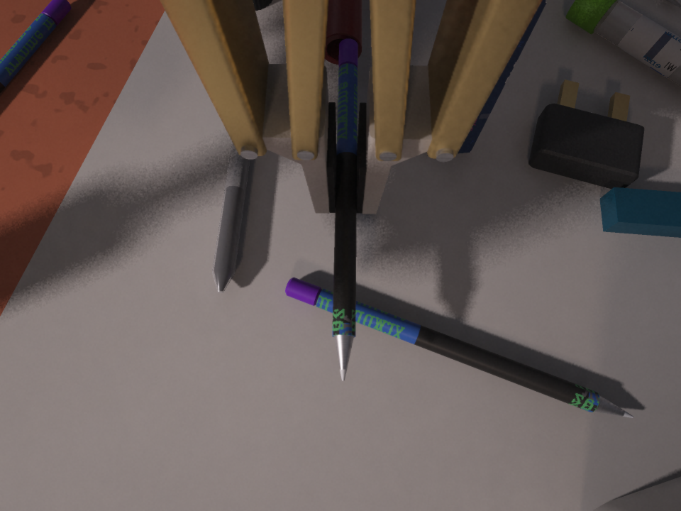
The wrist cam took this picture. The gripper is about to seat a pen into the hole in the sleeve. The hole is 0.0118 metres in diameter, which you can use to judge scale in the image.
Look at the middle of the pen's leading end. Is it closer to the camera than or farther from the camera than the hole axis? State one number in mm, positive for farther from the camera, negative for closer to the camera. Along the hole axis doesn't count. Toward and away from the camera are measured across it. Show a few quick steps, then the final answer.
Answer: Leading end at (348, 43), hole at (340, 50)
Gap along the axis ≈ 0.1 mm
Pushed straight in, it lands at (348, 43)
Its miss has a component of 7.0 px closer to the camera
Scale that way ≈ 1.85 px/mm
Offset = 7.0 / 1.85 = 3.8 mm
So: -3.8

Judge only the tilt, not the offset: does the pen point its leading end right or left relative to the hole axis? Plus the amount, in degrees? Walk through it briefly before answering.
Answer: Leading end at (348, 43)
50 mm back along its center line: (346, 151)
If it were straight, that would be at (346, 151)
The difference has a component of 0.0 px left
At about 2.69 px/mm, that's 0.0 / 2.69 = 0.0 mm
Its rear end leans asin(0.0 / 50) = 0° that way
So: 0°

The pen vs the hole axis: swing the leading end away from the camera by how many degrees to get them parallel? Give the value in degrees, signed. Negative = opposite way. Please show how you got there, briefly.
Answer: If it were straight, the pen would be seen about 46° from end-on
It's seen about 46° from end-on
Its rear end leans 46 - 46 = 0°
So: 0
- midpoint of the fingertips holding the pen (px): (346, 184)
